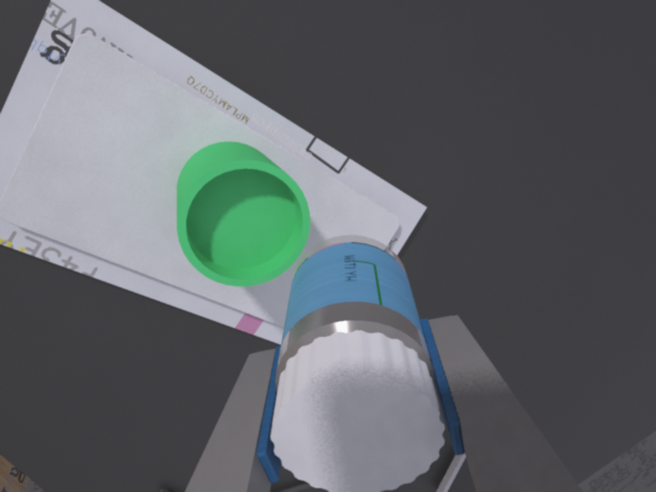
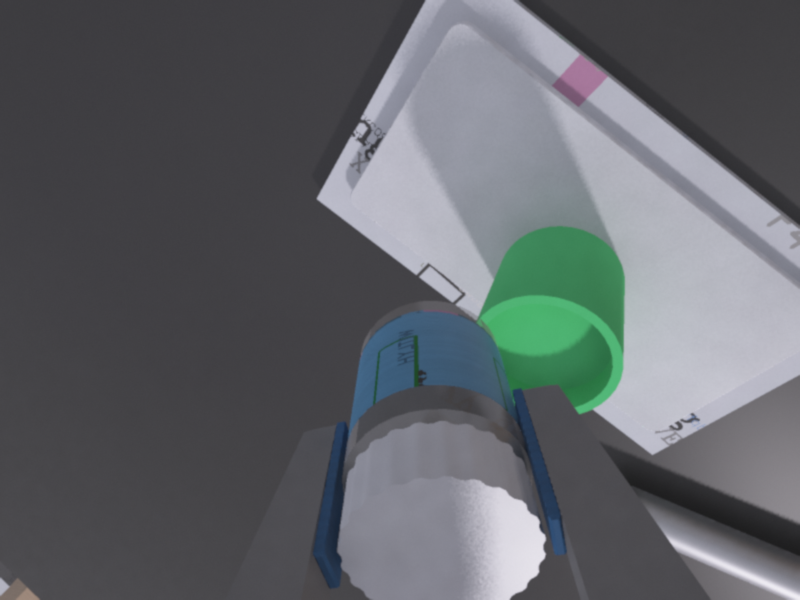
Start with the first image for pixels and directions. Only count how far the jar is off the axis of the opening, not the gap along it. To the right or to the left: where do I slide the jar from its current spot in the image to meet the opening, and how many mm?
To the left, 26.2 mm

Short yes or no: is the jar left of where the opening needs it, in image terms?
No

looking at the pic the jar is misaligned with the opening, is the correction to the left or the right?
to the left

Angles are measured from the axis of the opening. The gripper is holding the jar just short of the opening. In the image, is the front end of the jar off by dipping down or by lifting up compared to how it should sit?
up

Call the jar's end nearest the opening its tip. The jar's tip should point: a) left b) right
a

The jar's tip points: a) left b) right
b

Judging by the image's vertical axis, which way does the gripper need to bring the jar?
Up
